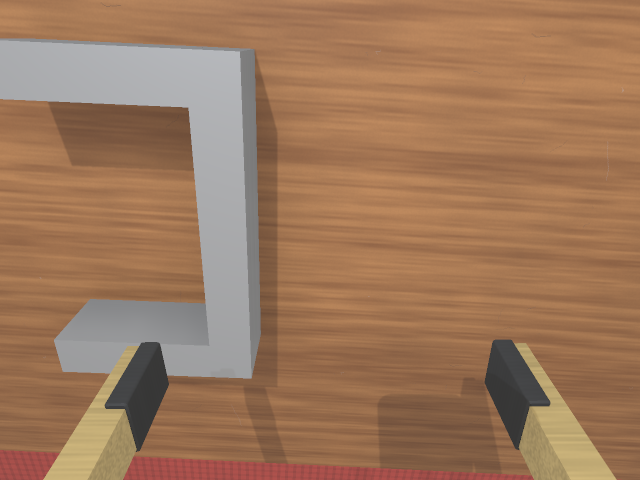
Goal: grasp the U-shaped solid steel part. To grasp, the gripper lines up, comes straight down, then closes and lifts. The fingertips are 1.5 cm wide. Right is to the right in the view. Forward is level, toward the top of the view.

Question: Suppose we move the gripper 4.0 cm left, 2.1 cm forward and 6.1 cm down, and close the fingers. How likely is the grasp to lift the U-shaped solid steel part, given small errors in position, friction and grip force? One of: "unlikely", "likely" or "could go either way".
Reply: could go either way

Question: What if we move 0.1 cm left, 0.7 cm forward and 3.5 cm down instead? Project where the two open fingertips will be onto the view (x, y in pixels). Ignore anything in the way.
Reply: (190, 286) and (456, 283)

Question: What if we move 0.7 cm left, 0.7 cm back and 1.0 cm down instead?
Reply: (158, 359) and (454, 357)

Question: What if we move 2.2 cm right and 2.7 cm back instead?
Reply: (239, 425) and (537, 423)

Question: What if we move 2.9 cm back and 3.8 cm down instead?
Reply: (205, 355) and (445, 353)

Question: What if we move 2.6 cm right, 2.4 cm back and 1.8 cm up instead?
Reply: (244, 466) and (582, 465)

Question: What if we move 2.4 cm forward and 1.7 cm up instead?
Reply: (128, 338) and (527, 335)

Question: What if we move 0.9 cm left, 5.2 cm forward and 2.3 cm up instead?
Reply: (50, 254) and (522, 249)

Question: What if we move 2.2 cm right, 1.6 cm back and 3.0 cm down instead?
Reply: (251, 342) and (510, 340)
